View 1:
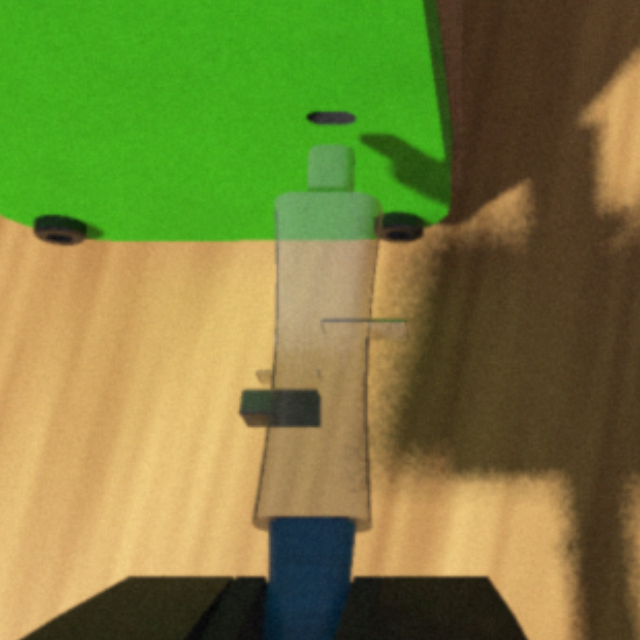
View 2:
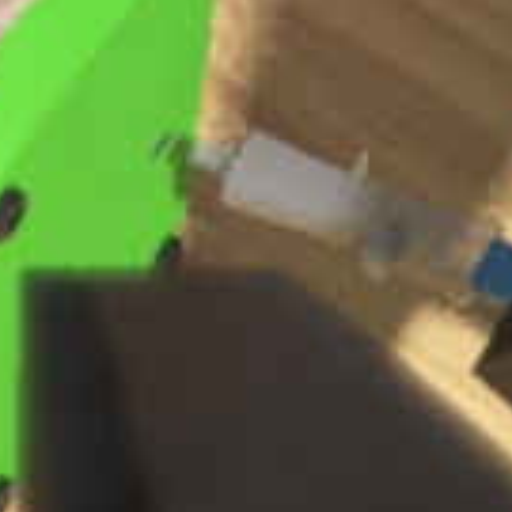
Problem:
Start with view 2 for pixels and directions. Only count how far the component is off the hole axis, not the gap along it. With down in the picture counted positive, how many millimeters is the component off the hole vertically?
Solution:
-1 mm
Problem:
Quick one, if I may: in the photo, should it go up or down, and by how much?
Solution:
Down, 1 mm
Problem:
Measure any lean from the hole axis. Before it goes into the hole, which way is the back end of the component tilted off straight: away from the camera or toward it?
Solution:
The back end is tilted 6° toward the camera.
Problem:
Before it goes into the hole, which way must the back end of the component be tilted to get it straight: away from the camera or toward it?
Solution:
The back end must be tilted 6° away from the camera.
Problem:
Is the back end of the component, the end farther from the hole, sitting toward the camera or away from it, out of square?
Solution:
Toward the camera
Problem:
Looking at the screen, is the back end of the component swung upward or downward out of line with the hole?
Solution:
upward
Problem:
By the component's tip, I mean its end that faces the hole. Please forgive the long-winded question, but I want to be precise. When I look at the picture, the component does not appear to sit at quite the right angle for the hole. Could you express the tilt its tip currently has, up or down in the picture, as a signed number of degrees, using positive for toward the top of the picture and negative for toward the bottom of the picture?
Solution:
-5°
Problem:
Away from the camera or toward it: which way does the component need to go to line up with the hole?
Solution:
away
